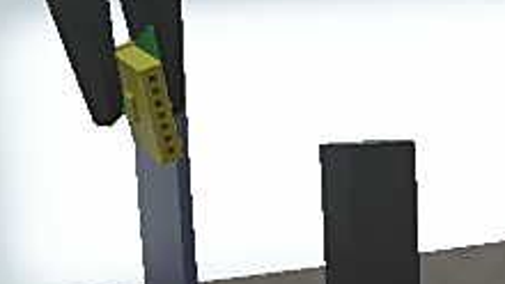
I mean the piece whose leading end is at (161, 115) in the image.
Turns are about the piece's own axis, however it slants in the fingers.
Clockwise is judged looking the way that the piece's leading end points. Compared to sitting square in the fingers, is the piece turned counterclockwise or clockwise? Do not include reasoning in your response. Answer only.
clockwise
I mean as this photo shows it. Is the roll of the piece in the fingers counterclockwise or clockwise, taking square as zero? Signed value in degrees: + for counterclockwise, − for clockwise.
+21.9
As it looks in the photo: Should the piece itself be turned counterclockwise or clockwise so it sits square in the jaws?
clockwise
